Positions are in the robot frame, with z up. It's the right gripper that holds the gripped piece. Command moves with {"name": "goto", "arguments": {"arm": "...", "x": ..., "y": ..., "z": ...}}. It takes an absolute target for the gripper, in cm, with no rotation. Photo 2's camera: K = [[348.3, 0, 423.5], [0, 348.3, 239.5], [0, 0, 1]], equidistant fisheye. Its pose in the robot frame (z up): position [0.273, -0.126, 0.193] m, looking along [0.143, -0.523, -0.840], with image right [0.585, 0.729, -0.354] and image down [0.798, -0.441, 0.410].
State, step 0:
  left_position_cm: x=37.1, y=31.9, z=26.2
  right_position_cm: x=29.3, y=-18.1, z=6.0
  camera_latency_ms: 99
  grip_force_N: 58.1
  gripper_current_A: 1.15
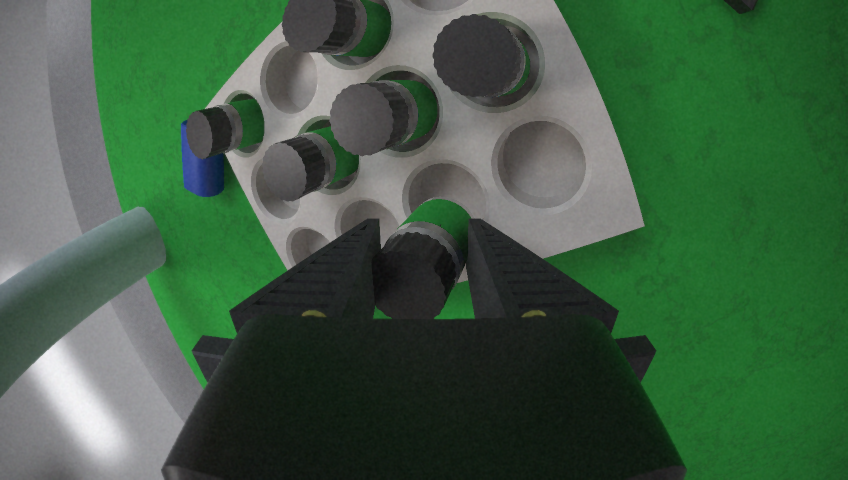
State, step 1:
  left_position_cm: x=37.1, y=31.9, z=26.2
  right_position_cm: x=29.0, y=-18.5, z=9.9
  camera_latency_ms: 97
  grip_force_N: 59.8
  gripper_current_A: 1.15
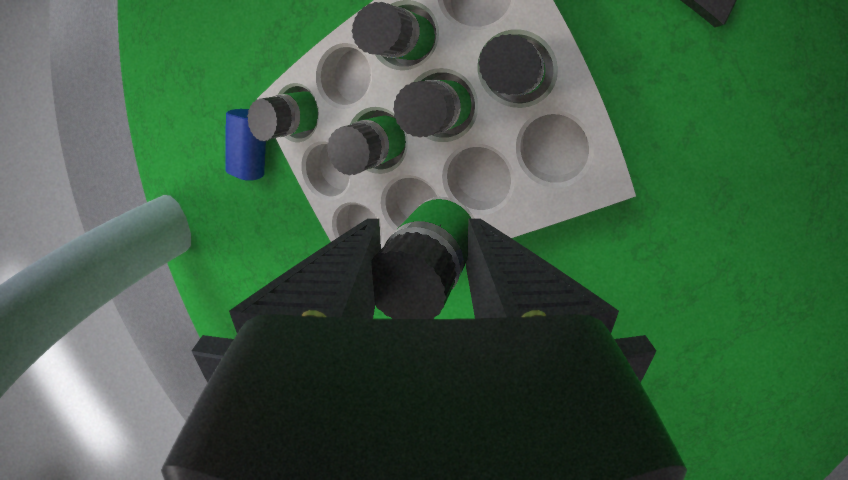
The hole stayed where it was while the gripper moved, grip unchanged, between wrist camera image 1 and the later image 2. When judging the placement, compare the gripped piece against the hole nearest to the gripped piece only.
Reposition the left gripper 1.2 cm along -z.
{"name": "goto", "arguments": {"arm": "left", "x": 37.1, "y": 31.9, "z": 25.0}}

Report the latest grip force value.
59.8 N
